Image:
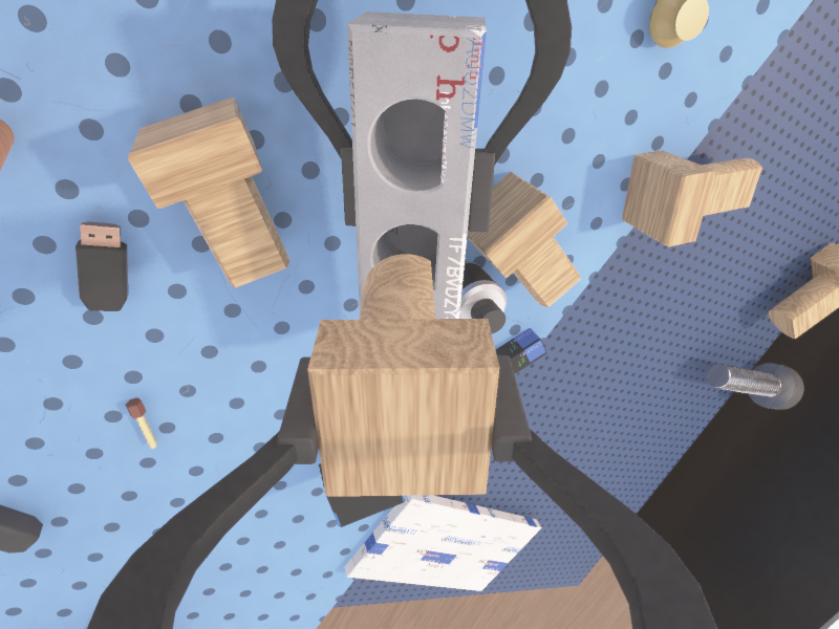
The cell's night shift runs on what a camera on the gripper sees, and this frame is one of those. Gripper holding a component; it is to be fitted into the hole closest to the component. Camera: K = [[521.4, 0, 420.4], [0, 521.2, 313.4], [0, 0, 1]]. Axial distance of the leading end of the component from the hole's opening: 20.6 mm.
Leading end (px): (406, 292)
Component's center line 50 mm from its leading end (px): (405, 391)
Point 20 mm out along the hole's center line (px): (406, 291)
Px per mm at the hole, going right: 2.7
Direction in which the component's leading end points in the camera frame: [-0.02, -0.53, 0.84]
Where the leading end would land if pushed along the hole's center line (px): (412, 261)
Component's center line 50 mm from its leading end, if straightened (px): (384, 398)

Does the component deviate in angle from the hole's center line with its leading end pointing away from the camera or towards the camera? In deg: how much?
Away, 4 degrees

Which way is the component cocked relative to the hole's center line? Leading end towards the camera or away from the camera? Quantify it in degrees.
Away, 4 degrees

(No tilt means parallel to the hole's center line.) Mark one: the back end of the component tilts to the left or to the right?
right
